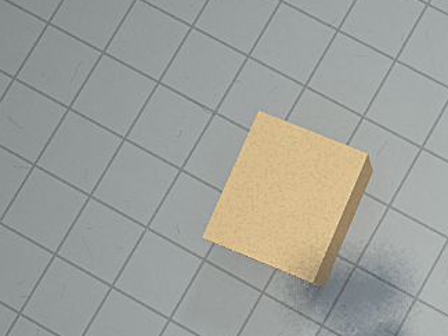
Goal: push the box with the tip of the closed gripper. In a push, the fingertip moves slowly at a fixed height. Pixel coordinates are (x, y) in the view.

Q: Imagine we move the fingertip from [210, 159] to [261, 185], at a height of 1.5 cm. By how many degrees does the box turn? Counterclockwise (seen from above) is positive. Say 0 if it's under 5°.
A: 0
